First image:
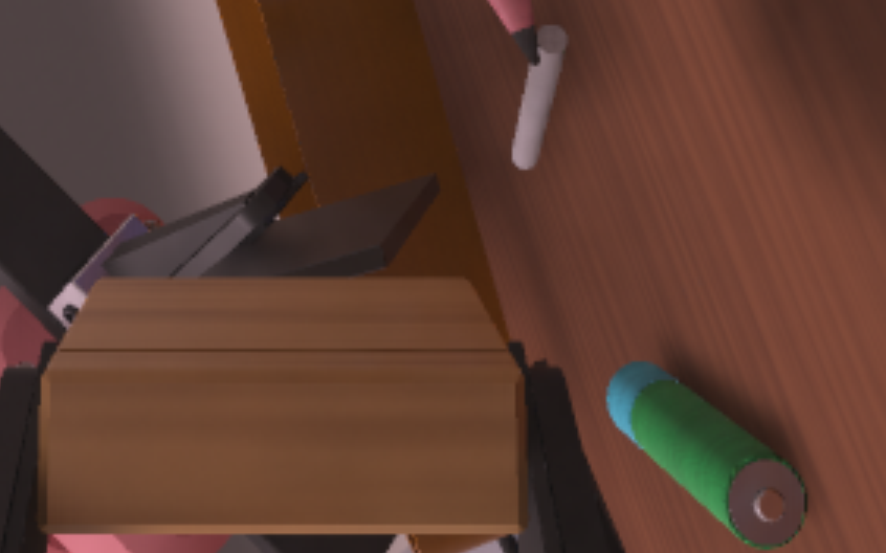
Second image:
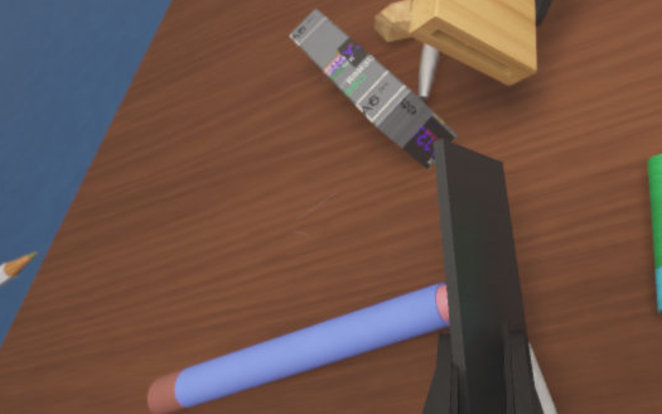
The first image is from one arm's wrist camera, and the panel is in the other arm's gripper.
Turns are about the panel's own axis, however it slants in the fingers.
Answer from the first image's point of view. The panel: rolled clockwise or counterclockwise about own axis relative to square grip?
clockwise

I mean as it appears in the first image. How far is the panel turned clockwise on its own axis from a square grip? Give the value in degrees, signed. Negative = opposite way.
30

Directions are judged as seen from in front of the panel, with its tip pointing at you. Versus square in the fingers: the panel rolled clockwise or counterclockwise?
clockwise
